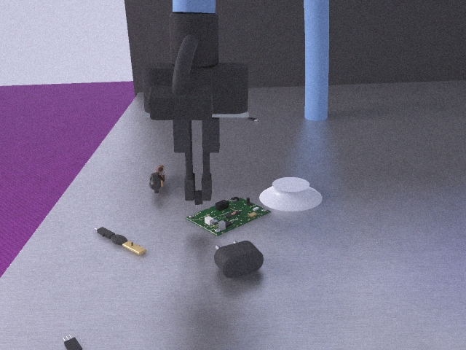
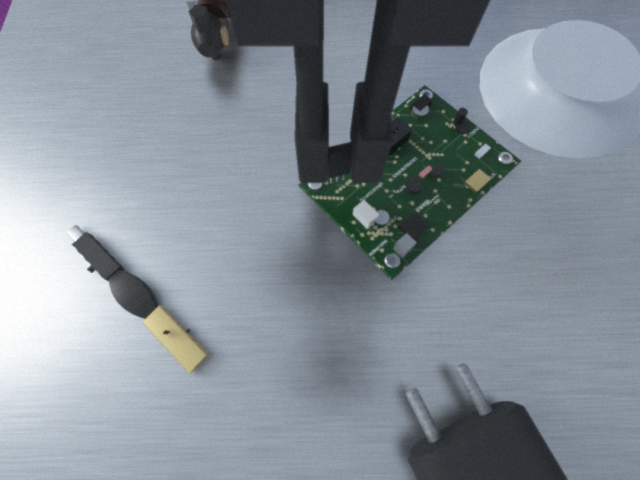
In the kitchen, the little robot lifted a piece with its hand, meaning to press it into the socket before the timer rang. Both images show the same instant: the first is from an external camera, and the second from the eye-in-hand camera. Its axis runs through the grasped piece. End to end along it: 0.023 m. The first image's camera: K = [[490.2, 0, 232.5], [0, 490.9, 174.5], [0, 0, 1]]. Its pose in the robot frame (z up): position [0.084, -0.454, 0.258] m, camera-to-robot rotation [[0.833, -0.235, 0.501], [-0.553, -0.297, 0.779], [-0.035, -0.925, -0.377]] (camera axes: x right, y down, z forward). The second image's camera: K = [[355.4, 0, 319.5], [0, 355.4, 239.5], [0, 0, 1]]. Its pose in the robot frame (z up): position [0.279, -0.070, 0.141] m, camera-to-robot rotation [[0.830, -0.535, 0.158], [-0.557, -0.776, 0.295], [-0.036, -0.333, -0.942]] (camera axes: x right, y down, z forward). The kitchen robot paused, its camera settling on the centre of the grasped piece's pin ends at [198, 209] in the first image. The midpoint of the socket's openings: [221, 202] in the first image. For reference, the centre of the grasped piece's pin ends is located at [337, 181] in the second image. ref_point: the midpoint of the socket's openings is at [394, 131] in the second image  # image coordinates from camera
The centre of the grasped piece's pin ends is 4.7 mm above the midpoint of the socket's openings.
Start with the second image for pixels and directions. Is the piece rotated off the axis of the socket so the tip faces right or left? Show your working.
Tip at [337, 181]
20 mm back along its center line: [339, 152]
If it were straight, that would be at [337, 153]
The difference has a component of 1.9 px right
At about 2.86 px/mm, that's 1.9 / 2.86 = 0.7 mm
Its rear end leans asin(0.7 / 20) = 2° that way, so its tip points left
Answer: Left
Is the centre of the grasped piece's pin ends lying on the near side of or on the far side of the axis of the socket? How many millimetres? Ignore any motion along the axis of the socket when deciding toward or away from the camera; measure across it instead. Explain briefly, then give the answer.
The second image: tip at [337, 181], socket at [394, 131]
The first image: tip at [198, 209], socket at [221, 202]
Let g be the gap along the axis, d the offset away from the second image's camera, and s the offset to the right in the second image
s ≈ -20.2 mm
In the second image it looks -22.8 mm out along the axis: 0.6 g + 0.79 d + 0.08 s = -22.8
In the first image it looks -6.4 mm out along the axis: 0.9 g + 0.42 d - 0.1 s = -6.4
Solving: g = 4.9 mm, d = -30.5 mm
Answer: Near side, 30.5 mm
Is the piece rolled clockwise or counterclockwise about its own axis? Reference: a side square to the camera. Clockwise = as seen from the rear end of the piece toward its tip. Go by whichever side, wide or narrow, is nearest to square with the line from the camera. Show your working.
Across its tip, its midline runs from [330, 182] to [344, 179]
Square to the camera, that would run from [329, 180] to [344, 181]
So it's rolled about 21° counterclockwise
Answer: Counterclockwise
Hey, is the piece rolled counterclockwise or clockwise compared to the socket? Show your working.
Across its tip, its midline runs from [330, 182] to [344, 179]
Matched to the socket, that would run from [331, 185] to [342, 176]
So it's rolled about 26° clockwise
Answer: Clockwise
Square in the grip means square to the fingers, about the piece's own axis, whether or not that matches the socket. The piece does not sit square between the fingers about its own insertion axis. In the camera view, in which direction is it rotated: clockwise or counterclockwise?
Counterclockwise
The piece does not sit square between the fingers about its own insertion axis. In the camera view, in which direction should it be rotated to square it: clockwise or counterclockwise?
Clockwise
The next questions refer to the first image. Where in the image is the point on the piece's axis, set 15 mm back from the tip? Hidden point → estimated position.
[198, 197]
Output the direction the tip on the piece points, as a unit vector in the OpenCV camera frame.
[0.00, 0.93, 0.37]
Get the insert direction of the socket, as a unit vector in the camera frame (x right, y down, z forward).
[0.03, 0.93, 0.38]
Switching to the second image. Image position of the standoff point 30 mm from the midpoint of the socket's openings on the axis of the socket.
[407, 79]
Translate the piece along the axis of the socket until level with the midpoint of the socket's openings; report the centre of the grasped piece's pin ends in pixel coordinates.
[337, 186]
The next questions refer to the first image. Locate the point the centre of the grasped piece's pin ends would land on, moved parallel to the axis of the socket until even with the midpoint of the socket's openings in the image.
[199, 213]
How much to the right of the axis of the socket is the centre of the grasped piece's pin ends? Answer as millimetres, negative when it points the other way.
-27.1
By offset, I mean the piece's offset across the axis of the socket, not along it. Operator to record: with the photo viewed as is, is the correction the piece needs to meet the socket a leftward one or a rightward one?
Rightward
